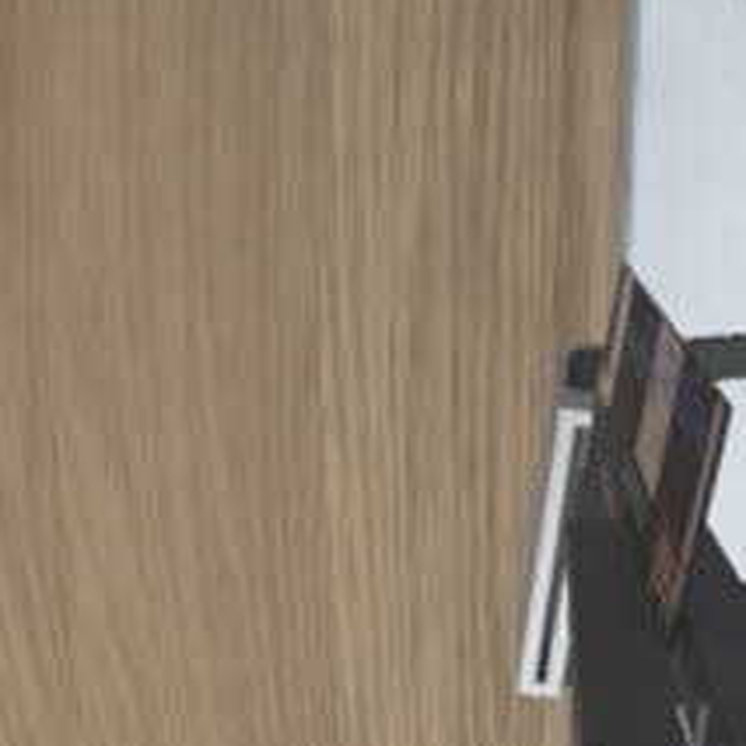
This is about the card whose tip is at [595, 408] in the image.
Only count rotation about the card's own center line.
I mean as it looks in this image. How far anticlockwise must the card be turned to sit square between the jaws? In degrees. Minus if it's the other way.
8
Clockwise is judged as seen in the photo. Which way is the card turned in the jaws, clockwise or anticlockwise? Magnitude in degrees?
Clockwise, 8°
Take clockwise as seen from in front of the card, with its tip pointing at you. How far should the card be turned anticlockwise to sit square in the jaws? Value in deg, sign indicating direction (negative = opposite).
-8
